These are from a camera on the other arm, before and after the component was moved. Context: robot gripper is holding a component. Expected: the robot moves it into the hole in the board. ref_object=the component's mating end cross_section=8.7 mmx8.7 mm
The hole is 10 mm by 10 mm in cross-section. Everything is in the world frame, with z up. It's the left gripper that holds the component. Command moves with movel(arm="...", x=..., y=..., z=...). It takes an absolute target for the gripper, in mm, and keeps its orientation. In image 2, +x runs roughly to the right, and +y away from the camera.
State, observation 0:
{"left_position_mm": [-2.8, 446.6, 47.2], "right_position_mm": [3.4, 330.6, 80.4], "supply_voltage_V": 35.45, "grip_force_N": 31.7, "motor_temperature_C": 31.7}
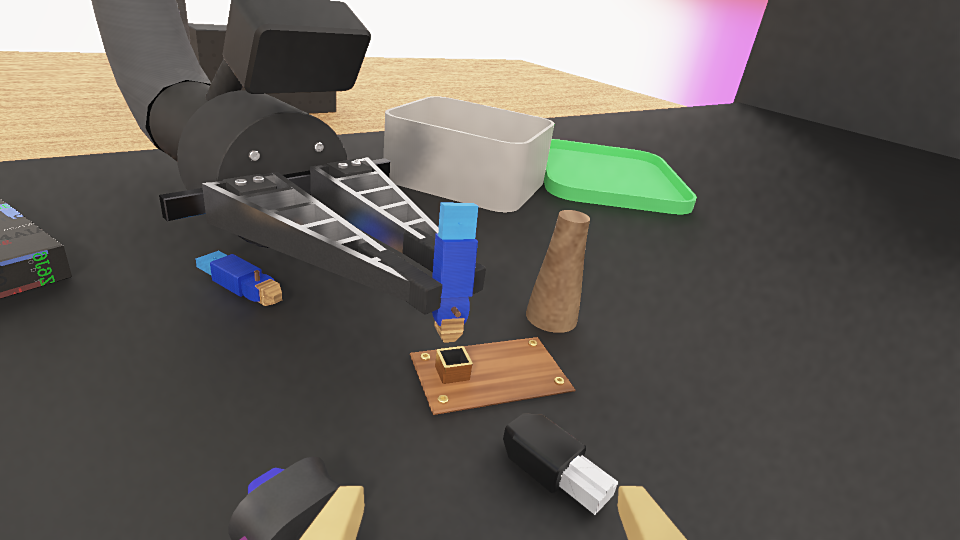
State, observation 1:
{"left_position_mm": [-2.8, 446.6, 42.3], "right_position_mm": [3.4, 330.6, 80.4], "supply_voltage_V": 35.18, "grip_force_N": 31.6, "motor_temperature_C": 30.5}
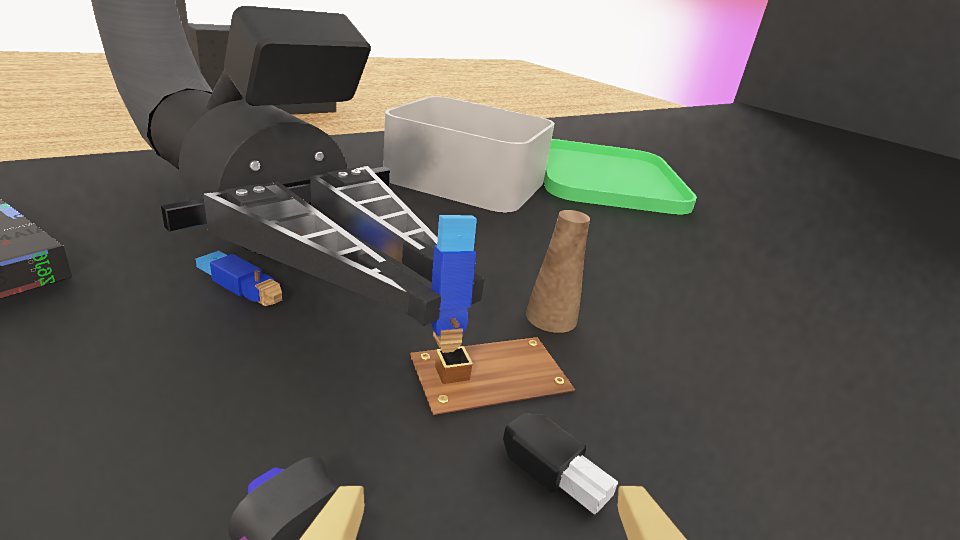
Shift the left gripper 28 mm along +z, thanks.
movel(arm="left", x=-2.8, y=446.6, z=70.3)
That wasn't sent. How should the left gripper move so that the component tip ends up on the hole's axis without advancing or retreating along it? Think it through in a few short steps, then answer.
Now at [-2.8, 446.6, 42.3]
Move by [3.8, 9.2, 0.0]
x: -2.8 + 3.8 = 1.0
y: 446.6 + 9.2 = 455.8
z: 42.3 + 0.0 = 42.3
Answer: movel(arm="left", x=1.0, y=455.8, z=42.3)
